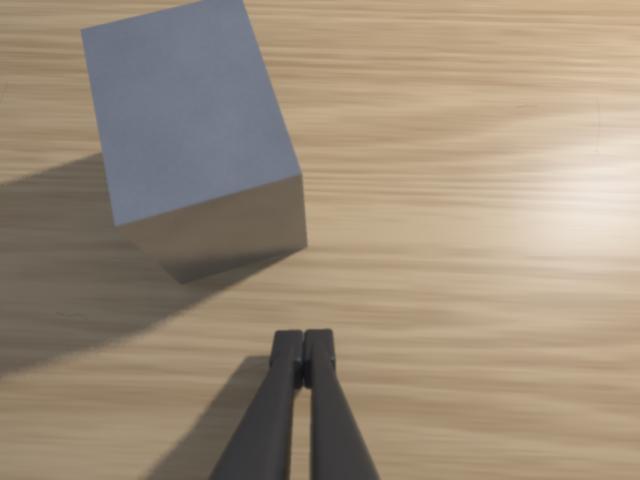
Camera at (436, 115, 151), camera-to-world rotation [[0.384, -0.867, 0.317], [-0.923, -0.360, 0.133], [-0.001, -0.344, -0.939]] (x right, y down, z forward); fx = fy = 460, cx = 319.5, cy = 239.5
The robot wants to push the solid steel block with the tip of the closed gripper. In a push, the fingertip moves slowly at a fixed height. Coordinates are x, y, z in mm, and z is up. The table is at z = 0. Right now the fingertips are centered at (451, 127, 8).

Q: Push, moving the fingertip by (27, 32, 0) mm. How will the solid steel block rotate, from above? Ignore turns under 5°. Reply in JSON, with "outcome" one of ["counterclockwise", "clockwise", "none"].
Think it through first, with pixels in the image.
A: The push goes from (304, 343) to (247, 230).
In the image, it goes mostly up.
The center of mass is at (207, 151). Projected to the push's height, it's at (220, 179).
The push's line passes through the center of mass.
Pushing up, through the center of mass, slides it with almost no turn.
Answer: {"outcome": "none"}
